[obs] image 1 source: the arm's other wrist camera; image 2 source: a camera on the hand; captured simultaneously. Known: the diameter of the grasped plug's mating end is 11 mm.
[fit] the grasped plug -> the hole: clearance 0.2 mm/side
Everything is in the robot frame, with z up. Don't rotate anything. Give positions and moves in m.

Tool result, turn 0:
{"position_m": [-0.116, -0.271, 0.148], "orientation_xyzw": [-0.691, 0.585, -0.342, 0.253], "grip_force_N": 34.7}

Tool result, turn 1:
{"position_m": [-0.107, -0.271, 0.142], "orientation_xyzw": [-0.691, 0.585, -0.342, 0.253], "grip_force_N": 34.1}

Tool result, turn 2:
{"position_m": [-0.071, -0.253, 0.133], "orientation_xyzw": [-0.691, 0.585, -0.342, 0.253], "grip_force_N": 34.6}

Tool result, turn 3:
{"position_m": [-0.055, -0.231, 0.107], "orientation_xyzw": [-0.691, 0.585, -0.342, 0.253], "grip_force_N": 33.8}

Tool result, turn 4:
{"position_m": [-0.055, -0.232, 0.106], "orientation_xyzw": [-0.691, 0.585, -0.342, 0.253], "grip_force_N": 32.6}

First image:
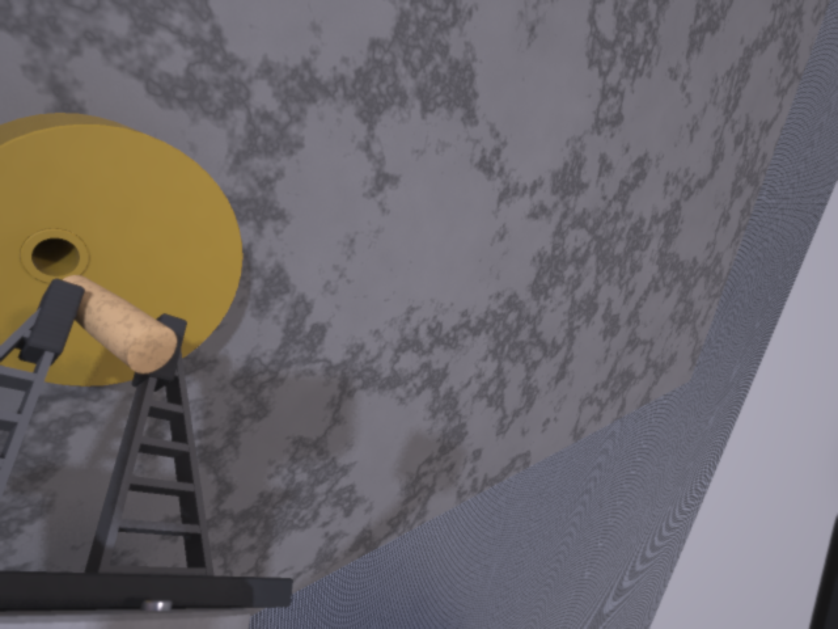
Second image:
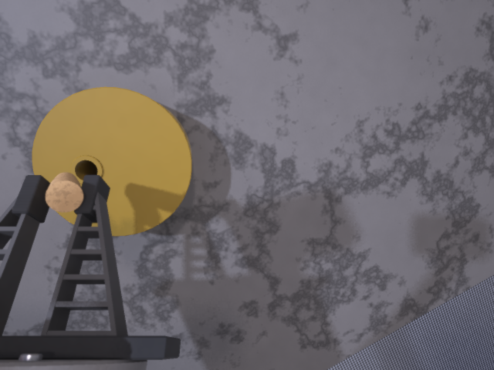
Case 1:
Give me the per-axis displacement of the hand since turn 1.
[0.052, 0.039, -0.036]
